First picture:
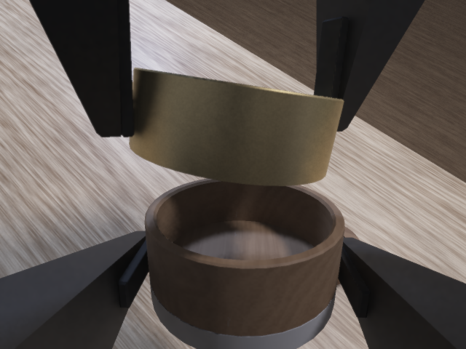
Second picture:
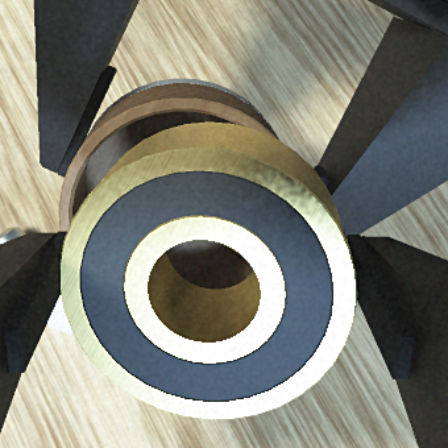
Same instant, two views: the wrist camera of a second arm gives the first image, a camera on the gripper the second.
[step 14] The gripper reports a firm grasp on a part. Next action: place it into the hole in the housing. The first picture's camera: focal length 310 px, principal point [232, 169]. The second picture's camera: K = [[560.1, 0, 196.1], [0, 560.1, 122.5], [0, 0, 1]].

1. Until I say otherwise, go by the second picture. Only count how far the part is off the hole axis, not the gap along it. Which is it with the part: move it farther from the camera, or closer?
Move it farther from the camera, 1.8 mm.
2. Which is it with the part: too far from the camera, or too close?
Too close to the camera, 1.8 mm.
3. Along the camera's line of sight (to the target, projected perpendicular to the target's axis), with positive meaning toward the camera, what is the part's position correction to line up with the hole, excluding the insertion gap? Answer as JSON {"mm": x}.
{"mm": -1.8}
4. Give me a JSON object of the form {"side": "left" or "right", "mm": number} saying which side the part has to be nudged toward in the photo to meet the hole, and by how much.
{"side": "left", "mm": 5.5}
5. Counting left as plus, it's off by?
-5.5 mm
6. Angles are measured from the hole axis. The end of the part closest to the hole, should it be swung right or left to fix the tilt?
It should be swung left.
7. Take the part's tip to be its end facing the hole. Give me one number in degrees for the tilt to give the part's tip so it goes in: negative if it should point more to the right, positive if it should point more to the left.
+8°
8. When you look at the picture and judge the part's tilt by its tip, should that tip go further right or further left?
The tip should go further left.
